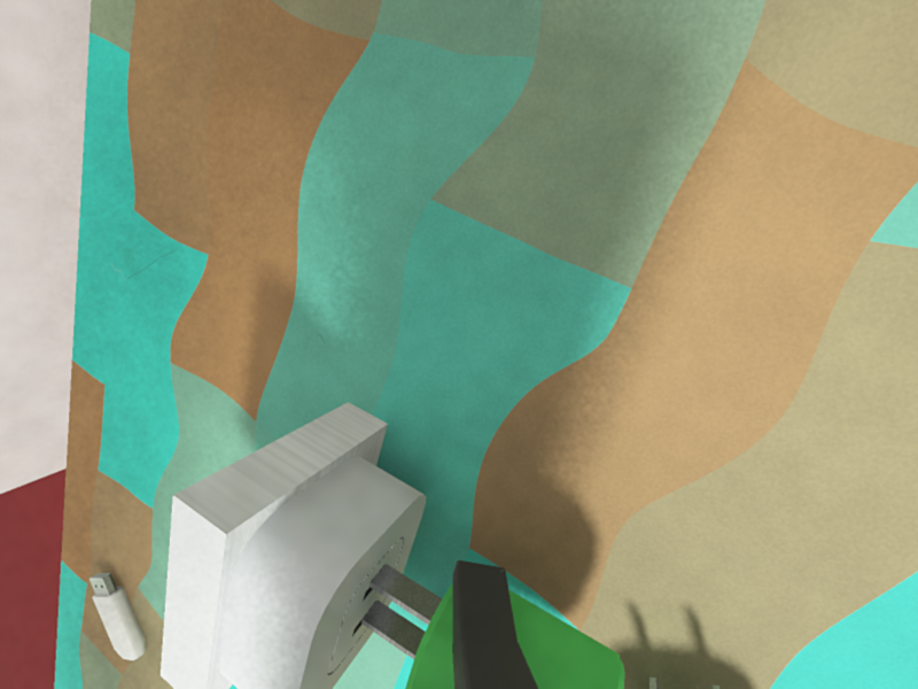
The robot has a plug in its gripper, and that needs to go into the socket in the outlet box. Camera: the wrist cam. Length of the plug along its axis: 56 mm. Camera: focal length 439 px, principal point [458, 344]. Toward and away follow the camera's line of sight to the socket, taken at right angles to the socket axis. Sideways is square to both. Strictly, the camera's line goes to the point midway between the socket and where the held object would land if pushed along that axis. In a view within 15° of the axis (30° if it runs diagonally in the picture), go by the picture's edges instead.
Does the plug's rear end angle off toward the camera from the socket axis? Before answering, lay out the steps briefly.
If it were straight, the plug would be seen about 78° from end-on
It's seen about 76° from end-on
Its rear end leans 78 - 76 = 2° toward the camera, so its leading end points away from the camera
Answer: yes
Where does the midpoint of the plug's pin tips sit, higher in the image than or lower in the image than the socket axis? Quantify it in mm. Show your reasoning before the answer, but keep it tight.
Leading end at [372, 592], socket at [368, 602]
Gap along the axis ≈ 0.4 mm
Pushed straight in, it lands at [371, 591]
Its miss has a component of 10.7 px up in the image
Scale that way ≈ 4.74 px/mm
Offset = 10.7 / 4.74 = 2.3 mm
Answer: higher, 2.3 mm
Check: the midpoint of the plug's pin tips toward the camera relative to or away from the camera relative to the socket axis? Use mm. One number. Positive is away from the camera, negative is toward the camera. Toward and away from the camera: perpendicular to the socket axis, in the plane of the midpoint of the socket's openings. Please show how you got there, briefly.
Leading end at [372, 592], socket at [368, 602]
Gap along the axis ≈ 0.4 mm
Pushed straight in, it lands at [371, 591]
Its miss has a component of 3.3 px toward the camera
Scale that way ≈ 0.89 px/mm
Offset = 3.3 / 0.89 = 3.7 mm
Answer: -3.7
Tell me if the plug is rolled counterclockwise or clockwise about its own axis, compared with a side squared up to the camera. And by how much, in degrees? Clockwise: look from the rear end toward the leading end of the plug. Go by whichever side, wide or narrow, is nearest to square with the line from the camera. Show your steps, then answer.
Across its leading end, its midline runs from [364, 602] to [380, 583]
Square to the camera, that would run from [365, 606] to [380, 579]
So it's rolled about 35° clockwise
Answer: clockwise, 35°
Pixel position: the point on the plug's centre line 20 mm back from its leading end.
[444, 639]
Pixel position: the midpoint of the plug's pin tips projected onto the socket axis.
[369, 603]
